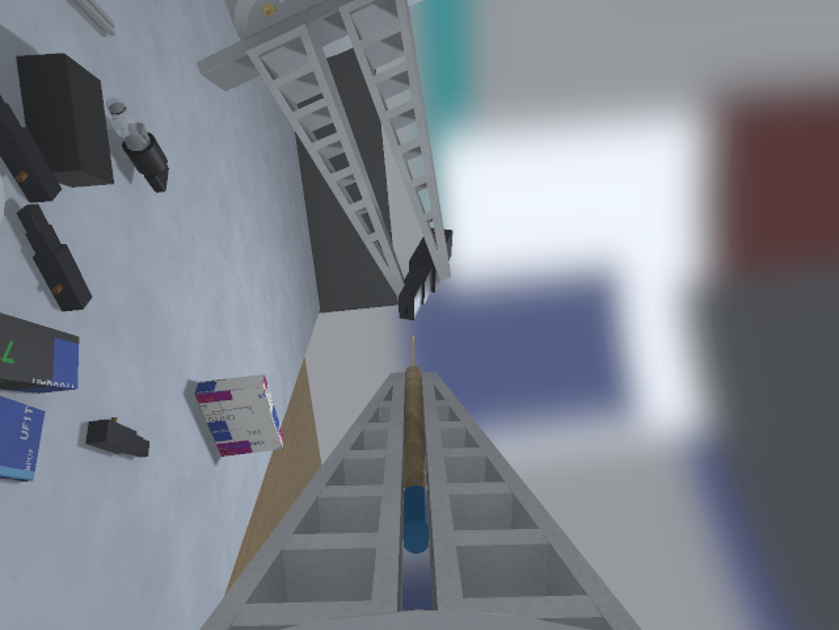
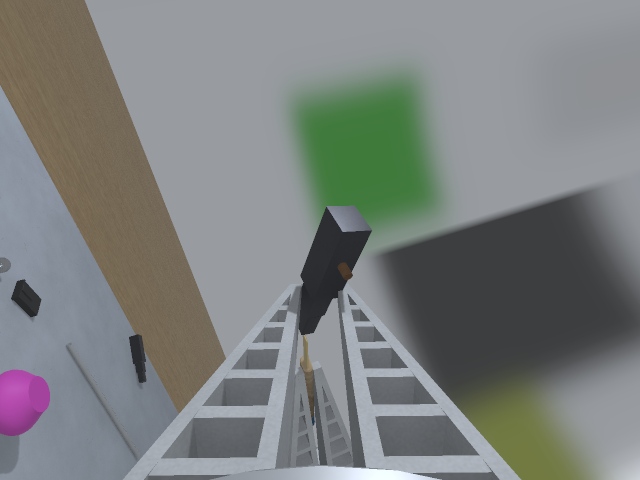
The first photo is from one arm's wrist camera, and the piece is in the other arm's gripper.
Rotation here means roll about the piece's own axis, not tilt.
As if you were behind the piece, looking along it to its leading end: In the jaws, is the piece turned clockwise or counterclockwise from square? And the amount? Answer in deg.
23 deg counterclockwise
